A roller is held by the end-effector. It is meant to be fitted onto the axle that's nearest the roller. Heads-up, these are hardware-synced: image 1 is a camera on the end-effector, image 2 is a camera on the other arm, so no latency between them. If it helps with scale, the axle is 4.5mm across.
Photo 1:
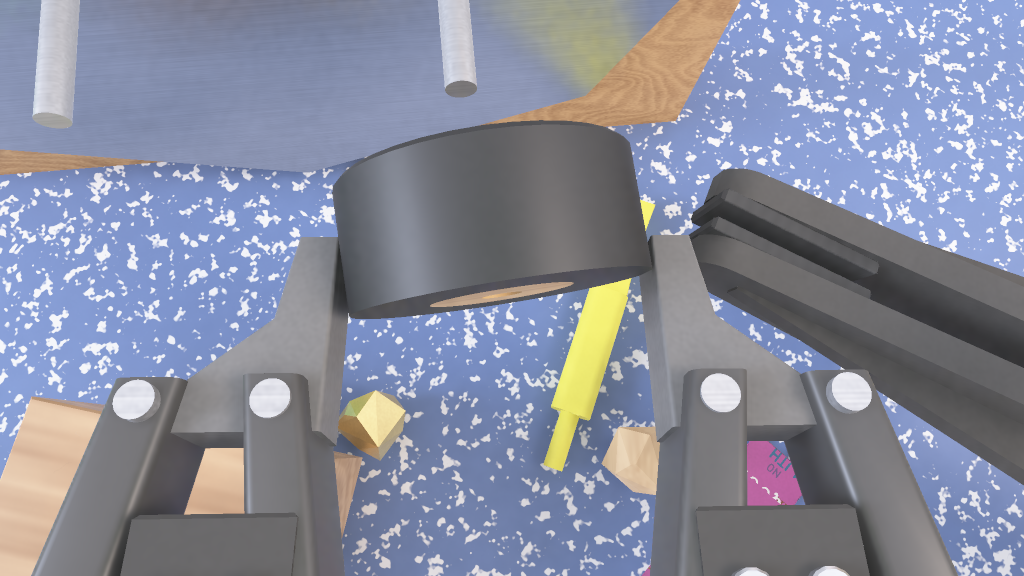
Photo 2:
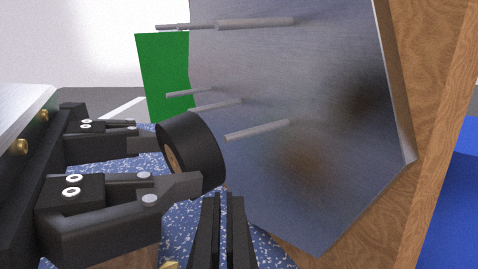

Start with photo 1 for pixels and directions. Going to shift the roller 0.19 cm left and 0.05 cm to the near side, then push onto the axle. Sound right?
No. Tilt the roller's tail end 4° left and 9° to the near side, pivoting on its leading end. Then make that move, and slide it straight on.
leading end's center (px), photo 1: (482, 171)
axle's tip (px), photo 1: (461, 89)
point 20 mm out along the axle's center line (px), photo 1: (472, 224)
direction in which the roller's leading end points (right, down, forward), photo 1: [-0.16, -0.98, 0.08]
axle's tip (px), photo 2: (224, 139)
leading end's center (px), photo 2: (204, 147)
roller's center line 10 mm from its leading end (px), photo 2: (187, 156)
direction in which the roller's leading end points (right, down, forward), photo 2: [0.81, -0.39, 0.44]
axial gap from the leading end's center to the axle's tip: 1.24 cm
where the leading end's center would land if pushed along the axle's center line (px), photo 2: (226, 141)
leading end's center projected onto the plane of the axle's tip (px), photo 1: (474, 90)
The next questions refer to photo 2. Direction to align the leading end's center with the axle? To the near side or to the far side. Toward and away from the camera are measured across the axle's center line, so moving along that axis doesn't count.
far side
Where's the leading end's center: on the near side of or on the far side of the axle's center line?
near side
